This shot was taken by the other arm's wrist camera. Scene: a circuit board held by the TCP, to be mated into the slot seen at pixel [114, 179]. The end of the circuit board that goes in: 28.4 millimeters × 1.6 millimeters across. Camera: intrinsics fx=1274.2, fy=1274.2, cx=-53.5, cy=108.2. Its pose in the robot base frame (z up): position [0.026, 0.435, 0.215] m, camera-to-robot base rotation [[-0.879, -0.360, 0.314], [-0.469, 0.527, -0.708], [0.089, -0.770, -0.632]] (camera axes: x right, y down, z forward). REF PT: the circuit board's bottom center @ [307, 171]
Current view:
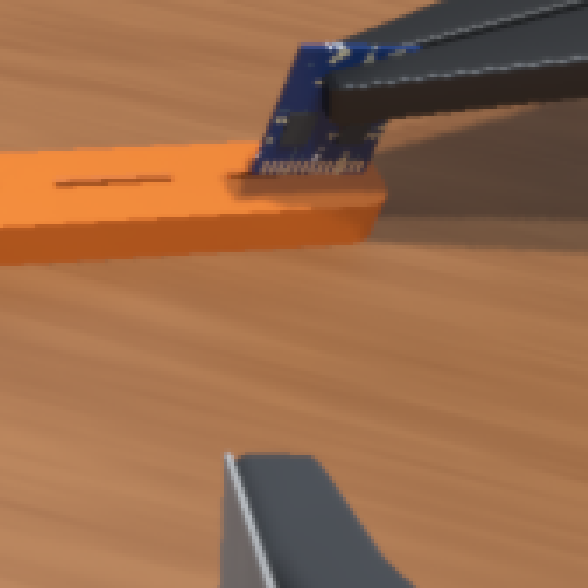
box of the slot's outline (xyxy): [54, 173, 172, 185]
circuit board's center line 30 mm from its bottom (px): [351, 71]
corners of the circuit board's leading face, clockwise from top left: [250, 169], [361, 168], [363, 173], [252, 174]
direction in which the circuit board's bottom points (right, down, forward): [-0.14, 0.76, 0.63]
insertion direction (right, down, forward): [-0.09, 0.77, 0.63]
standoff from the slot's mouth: 9.9 mm
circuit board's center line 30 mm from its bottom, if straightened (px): [344, 70]
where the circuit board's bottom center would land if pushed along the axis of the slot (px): [296, 202]
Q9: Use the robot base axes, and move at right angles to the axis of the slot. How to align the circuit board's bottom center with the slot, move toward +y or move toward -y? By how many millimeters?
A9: +y, 17.2 mm
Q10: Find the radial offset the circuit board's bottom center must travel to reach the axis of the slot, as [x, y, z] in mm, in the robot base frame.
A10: [40.2, 17.2, 0.0]
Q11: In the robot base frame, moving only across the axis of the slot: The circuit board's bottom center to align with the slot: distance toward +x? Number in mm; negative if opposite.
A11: 40.2
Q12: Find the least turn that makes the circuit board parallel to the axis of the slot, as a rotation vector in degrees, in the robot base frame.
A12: [-1, 3, 0]
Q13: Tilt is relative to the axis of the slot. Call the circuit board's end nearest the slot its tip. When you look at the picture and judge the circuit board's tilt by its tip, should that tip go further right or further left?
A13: The tip should go further right.
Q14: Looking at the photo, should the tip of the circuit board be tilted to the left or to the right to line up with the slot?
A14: To the right.
